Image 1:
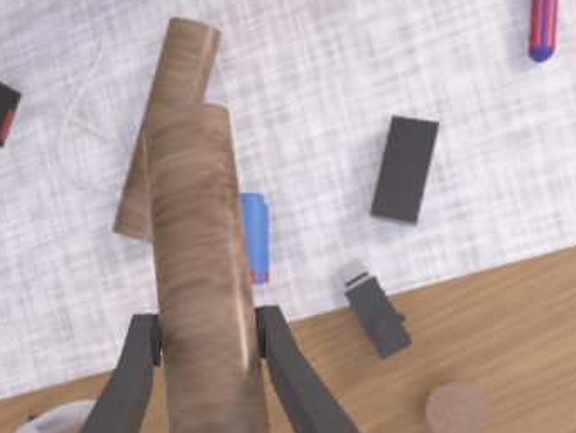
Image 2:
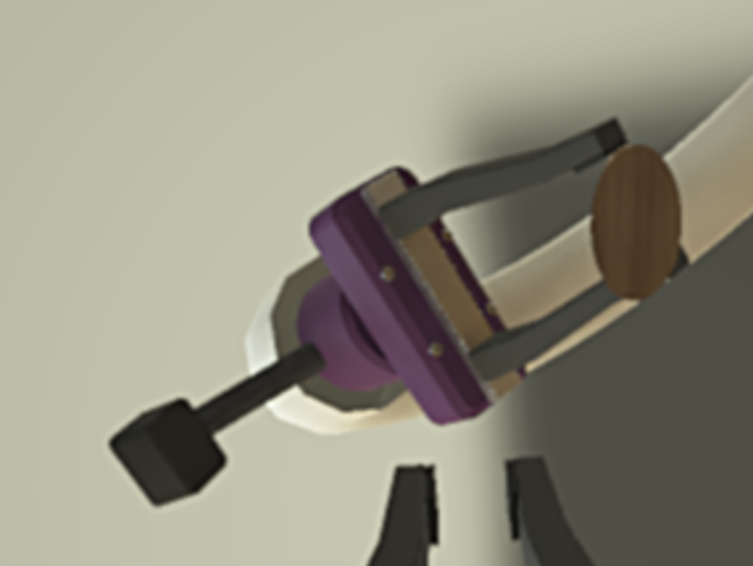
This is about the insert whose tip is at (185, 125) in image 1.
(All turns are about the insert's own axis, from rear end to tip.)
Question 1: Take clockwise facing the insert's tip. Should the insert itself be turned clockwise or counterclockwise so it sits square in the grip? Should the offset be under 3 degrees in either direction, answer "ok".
Counterclockwise

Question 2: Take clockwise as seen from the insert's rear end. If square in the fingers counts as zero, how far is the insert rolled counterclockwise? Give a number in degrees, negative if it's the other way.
30

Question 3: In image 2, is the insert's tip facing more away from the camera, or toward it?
Toward
